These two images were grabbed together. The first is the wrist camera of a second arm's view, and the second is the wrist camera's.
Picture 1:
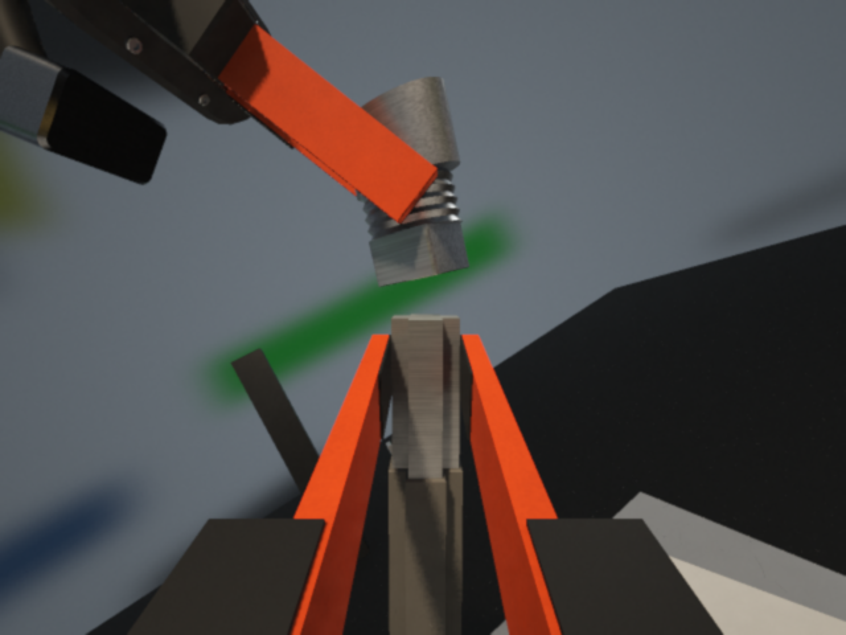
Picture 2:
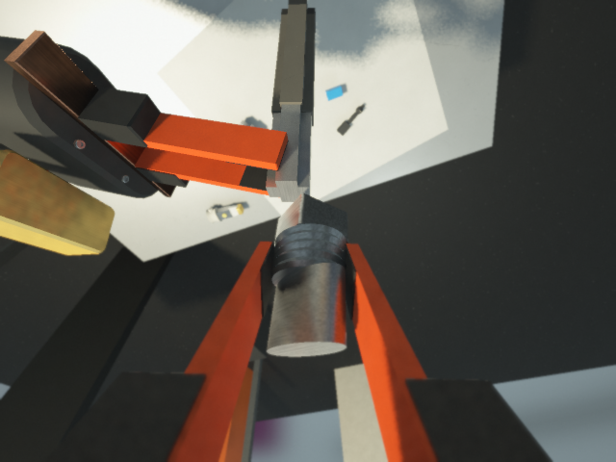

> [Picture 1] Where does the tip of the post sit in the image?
(425, 316)

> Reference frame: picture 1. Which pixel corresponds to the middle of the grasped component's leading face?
(425, 276)

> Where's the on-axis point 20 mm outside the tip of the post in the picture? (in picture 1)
(425, 260)

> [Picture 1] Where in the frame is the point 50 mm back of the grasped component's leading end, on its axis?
(397, 146)

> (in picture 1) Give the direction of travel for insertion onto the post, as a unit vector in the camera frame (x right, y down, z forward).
[0.00, 1.00, 0.06]

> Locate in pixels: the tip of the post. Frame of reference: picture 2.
(288, 192)

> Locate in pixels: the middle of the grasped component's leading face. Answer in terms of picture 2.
(312, 216)

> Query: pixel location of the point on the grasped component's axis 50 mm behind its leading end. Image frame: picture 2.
(304, 313)

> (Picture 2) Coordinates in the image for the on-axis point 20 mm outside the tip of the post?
(286, 226)

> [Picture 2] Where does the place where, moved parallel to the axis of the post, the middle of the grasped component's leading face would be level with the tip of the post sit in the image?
(312, 192)

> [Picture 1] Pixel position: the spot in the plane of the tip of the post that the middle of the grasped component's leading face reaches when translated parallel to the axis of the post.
(425, 313)

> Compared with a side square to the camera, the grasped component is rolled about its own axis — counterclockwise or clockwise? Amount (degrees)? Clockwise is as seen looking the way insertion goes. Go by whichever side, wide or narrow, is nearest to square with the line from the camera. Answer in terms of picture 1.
clockwise, 33 degrees

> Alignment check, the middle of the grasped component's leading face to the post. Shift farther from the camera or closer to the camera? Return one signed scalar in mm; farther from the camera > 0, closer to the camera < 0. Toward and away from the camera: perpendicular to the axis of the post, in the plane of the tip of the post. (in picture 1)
-13.1

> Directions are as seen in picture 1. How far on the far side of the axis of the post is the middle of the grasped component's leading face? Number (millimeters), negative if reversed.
13.1

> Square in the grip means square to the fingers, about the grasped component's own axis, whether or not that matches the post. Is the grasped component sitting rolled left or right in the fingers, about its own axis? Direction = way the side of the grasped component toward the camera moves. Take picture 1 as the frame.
left

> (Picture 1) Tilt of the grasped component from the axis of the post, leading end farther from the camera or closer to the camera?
farther

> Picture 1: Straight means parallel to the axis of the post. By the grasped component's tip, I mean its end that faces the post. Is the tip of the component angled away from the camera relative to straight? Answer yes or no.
yes

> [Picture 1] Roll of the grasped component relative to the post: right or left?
left
